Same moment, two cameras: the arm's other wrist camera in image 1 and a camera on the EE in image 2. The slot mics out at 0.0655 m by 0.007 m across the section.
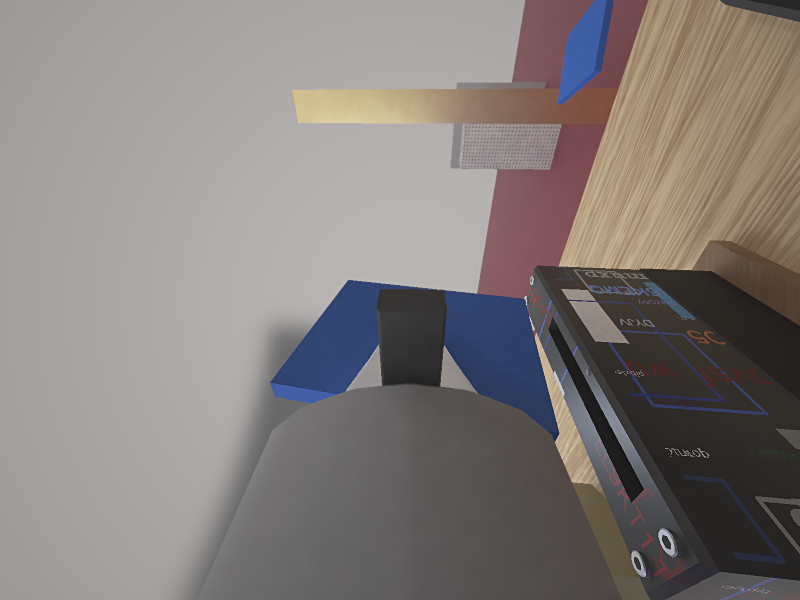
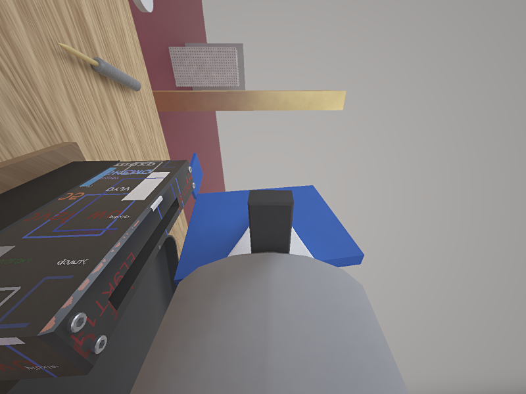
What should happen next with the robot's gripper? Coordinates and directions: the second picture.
Swing the gripped plate's tail end 4 degrees toward the bottom of the picture and 5 degrees nearer to the camera, pivoting on its leading end. Shift the gripped plate 3.4 mm toward the bottom of the picture and 9.3 mm nearer to the camera. Then push it straight in.
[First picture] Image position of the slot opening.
(581, 385)
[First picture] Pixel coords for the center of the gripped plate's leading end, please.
(535, 354)
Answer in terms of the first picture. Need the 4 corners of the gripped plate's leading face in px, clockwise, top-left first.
(524, 298), (560, 433), (552, 447), (521, 310)
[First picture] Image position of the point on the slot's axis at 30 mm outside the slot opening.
(488, 379)
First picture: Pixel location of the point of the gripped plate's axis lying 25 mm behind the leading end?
(463, 345)
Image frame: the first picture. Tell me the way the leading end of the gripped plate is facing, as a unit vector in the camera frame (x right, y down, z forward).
[0.98, 0.11, -0.16]
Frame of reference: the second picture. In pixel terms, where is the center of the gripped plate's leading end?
(189, 230)
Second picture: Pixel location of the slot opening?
(155, 238)
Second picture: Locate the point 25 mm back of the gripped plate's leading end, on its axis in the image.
(236, 225)
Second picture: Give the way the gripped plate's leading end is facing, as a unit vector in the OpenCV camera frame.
[-0.99, 0.08, -0.14]
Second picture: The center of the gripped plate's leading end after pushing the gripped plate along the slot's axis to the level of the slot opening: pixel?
(164, 230)
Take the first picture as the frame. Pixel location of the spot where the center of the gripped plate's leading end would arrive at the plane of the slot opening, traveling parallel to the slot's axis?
(574, 357)
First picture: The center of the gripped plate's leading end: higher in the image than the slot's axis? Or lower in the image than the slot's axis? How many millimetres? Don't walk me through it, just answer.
9.1 mm higher
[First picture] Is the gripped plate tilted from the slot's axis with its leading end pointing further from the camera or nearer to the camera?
nearer
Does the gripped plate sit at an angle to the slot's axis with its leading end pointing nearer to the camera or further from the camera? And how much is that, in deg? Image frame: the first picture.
4 degrees nearer
